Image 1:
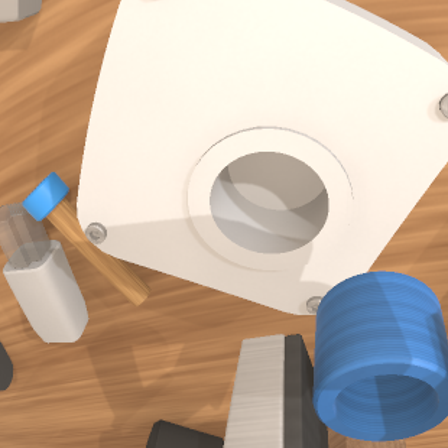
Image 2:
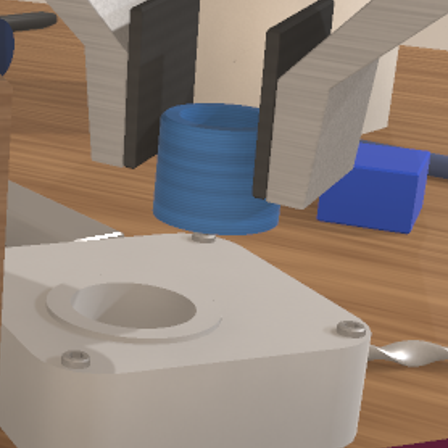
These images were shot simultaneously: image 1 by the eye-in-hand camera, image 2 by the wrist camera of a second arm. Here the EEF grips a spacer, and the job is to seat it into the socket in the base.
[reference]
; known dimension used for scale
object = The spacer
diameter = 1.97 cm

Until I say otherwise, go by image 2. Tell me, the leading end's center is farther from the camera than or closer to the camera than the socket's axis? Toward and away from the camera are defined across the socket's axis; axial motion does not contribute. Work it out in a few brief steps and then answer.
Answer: Image 2: leading end at (214, 215), socket at (132, 304)
Image 1: leading end at (379, 320), socket at (268, 206)
Let g be the gap along the axis, d the offset away from image 2's camera, and s the offset to the right in image 2
s ≈ 12.2 mm
In image 2 it looks 15.5 mm out along the axis: 0.93 g + 0.36 d - 0.01 s = 15.5
In image 1 it looks 20.6 mm across the axis (right is positive): -0.78 d + 0.63 s = 20.6
Solving: g = 23.2 mm, d = -16.6 mm
Final answer: closer
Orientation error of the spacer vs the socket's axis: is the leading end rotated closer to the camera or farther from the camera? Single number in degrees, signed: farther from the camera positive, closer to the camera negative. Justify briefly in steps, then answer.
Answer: If it were straight, the spacer would be seen about 73° from end-on
It's seen about 73° from end-on
Its tail end leans 73 - 73 = 0°
Final answer: 0
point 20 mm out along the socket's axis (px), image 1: (252, 273)
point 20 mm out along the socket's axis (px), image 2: (141, 199)
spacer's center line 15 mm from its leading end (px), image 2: (224, 125)
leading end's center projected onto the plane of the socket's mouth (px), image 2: (201, 347)
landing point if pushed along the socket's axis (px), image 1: (371, 236)
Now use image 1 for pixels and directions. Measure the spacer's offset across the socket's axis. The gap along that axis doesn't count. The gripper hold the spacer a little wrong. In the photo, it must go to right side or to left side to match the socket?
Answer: Left side
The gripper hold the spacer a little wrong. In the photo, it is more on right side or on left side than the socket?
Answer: Right side
